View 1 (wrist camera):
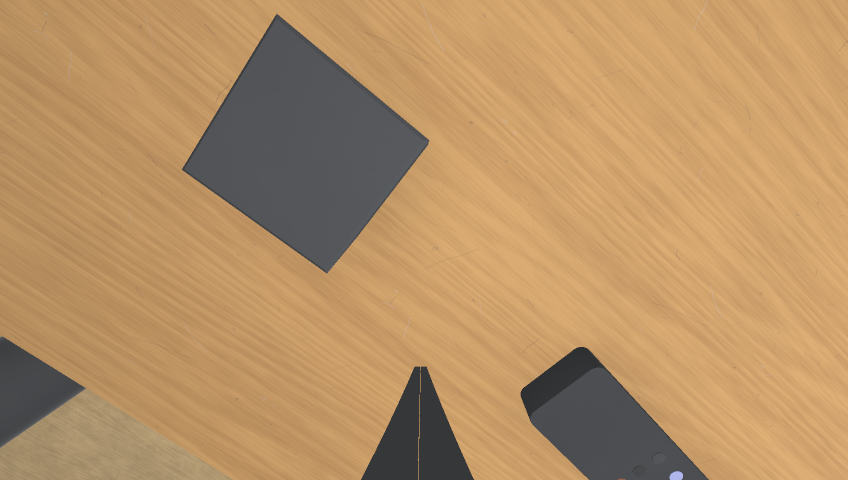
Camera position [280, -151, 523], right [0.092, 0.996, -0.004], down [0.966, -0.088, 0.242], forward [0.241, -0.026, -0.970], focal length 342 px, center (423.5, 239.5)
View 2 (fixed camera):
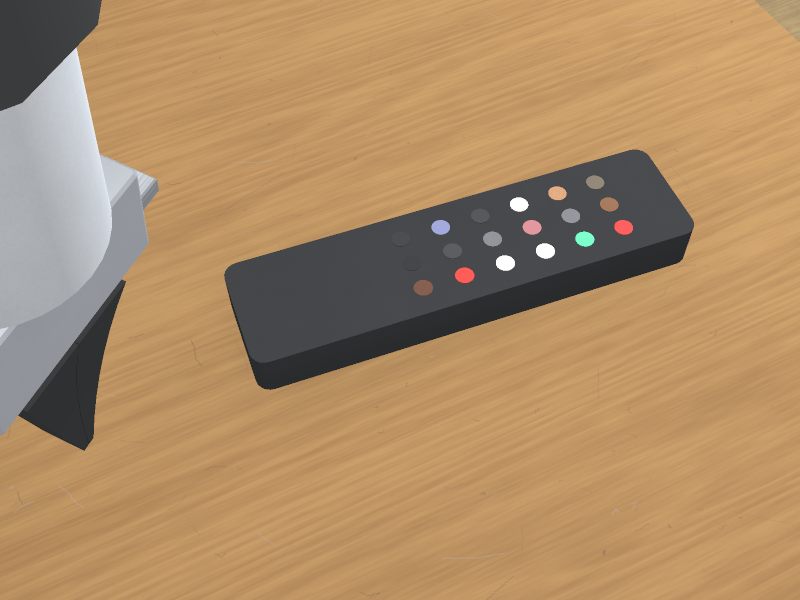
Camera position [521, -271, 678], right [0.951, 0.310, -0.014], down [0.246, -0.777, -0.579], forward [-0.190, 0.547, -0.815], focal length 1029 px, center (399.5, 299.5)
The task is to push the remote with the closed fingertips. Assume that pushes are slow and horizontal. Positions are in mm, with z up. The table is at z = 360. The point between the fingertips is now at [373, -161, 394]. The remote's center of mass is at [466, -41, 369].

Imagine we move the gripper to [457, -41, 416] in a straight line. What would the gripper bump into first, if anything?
Nothing
